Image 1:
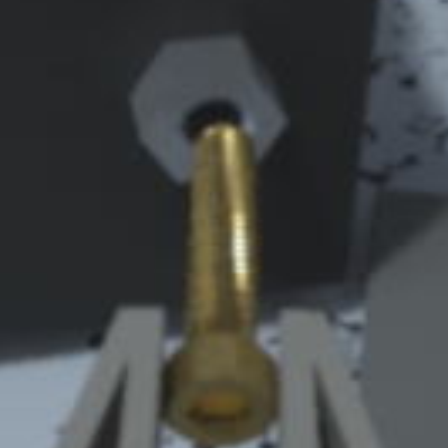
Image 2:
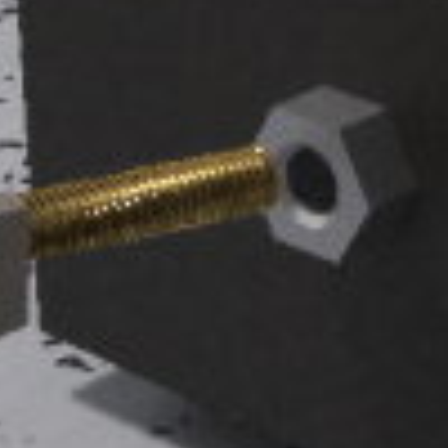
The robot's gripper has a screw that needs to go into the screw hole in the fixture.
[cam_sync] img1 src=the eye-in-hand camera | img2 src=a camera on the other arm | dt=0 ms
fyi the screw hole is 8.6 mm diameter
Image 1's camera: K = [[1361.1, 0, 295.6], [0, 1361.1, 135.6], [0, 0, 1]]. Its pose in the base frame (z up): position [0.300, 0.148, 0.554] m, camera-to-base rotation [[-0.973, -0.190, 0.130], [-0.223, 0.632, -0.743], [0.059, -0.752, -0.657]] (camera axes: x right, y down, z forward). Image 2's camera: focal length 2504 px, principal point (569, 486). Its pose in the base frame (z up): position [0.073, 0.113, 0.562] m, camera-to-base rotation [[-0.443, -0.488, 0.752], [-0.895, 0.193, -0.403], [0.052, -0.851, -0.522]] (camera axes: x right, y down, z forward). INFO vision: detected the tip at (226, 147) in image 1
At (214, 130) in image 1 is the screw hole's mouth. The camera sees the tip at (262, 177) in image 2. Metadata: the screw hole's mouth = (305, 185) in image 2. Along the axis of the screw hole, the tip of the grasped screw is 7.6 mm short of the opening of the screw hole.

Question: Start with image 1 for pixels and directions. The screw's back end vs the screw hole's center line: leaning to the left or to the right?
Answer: Left
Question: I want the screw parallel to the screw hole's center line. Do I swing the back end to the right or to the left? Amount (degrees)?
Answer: Right, 11°
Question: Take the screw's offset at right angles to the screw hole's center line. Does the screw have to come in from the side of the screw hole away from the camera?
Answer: No
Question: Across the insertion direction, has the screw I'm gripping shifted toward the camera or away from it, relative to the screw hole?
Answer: It has shifted toward the camera.
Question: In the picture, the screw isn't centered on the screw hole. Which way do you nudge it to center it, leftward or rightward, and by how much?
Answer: Leftward, 0.8 mm
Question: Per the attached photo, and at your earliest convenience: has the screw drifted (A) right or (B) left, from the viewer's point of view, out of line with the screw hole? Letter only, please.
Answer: A
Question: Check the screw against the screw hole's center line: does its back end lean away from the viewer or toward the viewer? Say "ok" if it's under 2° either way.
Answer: Toward
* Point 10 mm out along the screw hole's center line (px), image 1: (229, 179)
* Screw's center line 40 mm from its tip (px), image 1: (220, 376)
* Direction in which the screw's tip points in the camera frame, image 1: [-0.03, -0.61, 0.79]
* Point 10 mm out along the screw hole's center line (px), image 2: (249, 211)
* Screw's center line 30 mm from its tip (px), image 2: (40, 224)
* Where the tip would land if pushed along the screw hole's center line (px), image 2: (305, 158)
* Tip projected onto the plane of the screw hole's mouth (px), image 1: (214, 110)
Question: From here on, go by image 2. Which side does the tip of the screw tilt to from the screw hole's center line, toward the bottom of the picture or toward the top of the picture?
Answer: Down
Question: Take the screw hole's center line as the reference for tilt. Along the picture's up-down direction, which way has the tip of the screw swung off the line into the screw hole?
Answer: Downward
